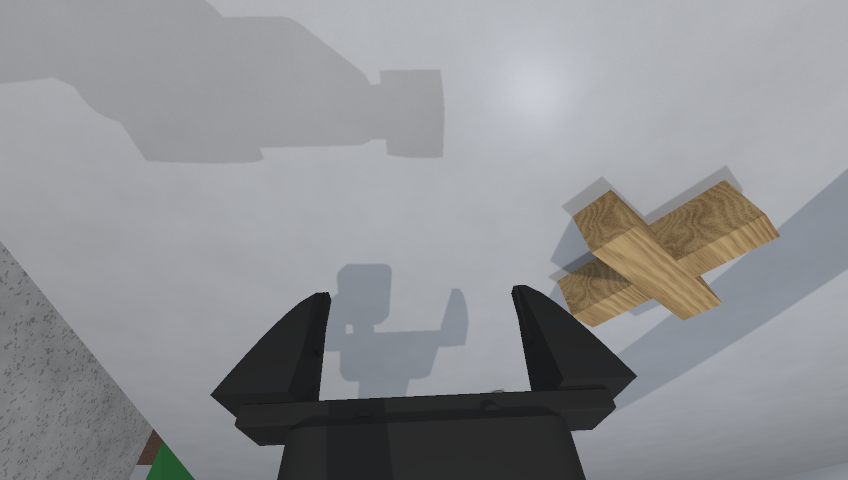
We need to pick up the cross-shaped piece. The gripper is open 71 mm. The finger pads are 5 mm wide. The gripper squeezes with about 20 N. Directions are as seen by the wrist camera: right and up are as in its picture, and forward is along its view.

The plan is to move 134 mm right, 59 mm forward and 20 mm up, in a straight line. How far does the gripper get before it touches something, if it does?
About 117 mm

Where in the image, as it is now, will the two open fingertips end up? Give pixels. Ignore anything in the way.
(598, 242) and (721, 238)
